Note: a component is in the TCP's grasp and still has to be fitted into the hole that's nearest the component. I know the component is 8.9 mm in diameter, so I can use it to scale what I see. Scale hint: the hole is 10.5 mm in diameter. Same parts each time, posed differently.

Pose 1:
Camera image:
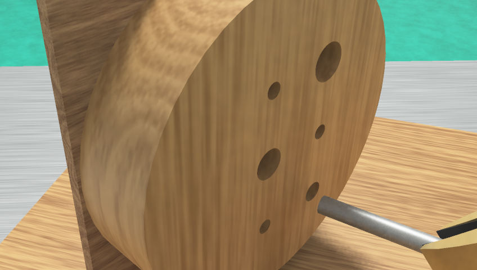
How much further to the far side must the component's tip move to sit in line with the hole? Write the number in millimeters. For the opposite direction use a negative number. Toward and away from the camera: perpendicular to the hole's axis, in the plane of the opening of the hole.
+2

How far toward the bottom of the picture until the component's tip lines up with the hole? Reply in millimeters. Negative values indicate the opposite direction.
-3

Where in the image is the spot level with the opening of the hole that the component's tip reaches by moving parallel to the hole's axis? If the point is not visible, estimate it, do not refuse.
x=307, y=196

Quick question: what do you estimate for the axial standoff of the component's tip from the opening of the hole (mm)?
8

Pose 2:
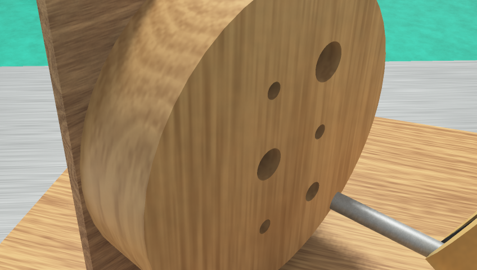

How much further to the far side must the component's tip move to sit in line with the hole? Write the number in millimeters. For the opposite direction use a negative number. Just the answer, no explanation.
+1

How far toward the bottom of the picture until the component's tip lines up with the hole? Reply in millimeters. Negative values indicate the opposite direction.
+2

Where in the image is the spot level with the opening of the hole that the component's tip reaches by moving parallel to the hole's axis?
x=313, y=188

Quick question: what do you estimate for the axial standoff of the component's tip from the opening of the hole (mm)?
12

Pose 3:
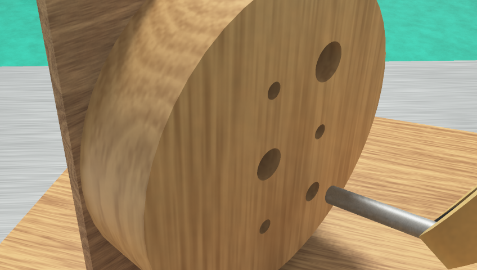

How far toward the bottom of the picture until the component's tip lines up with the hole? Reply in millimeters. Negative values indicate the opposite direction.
+3

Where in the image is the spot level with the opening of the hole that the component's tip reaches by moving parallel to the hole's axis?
x=315, y=185

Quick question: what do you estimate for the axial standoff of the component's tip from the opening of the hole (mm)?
9

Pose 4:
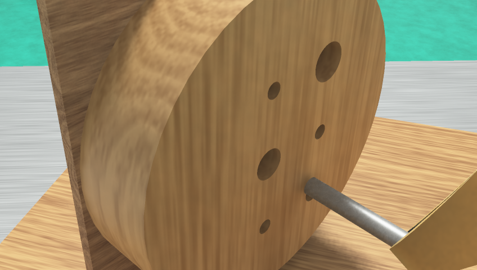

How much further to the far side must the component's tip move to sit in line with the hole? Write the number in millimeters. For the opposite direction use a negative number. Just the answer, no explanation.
+8

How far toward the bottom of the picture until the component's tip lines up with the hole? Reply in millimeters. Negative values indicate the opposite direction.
+2

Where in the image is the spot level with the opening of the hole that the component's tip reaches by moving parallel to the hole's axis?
x=307, y=184

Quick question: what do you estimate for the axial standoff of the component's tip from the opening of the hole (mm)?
1

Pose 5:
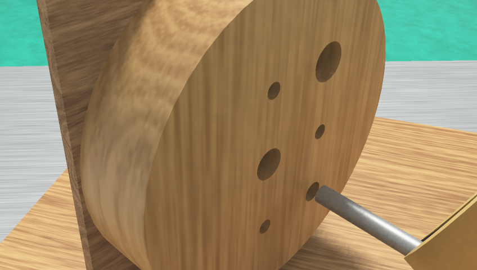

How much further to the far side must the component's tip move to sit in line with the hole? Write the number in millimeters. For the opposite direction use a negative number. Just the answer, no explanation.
+6

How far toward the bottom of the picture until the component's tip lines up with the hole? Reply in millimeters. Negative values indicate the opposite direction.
+1

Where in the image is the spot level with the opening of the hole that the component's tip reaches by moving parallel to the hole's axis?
x=308, y=186

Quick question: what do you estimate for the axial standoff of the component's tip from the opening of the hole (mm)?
7
